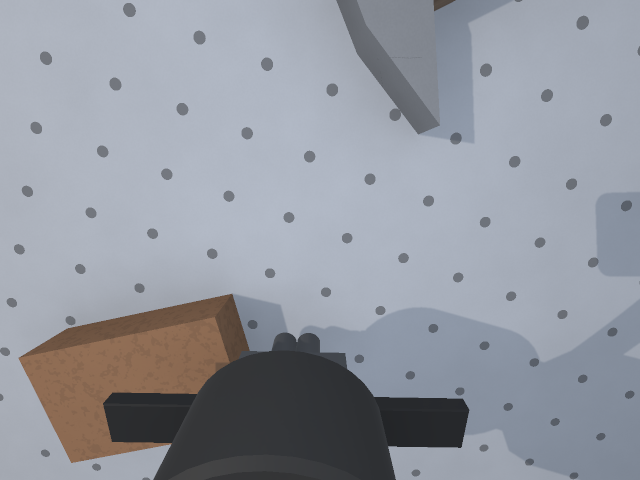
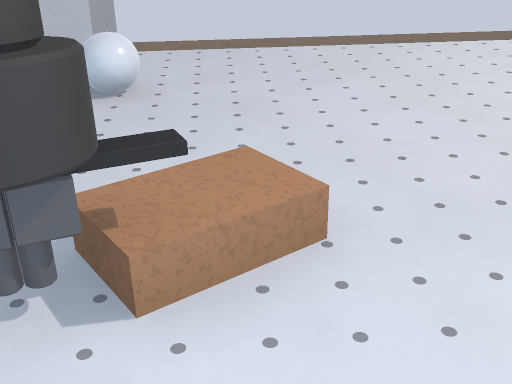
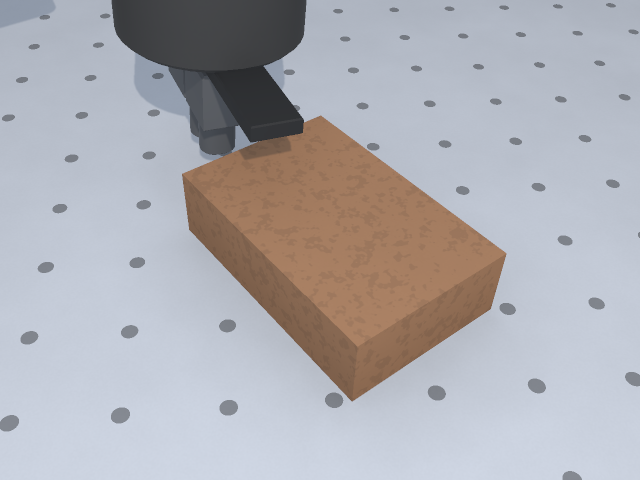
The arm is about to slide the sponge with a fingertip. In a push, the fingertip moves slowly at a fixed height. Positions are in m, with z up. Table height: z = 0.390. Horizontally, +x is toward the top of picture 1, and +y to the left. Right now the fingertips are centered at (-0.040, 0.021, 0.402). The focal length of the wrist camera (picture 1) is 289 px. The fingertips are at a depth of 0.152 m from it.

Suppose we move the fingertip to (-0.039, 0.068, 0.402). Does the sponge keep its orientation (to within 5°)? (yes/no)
no

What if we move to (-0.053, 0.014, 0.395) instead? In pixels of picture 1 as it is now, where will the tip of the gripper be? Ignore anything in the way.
(310, 357)

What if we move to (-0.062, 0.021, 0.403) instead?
(297, 382)

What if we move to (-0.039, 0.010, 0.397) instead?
(317, 337)
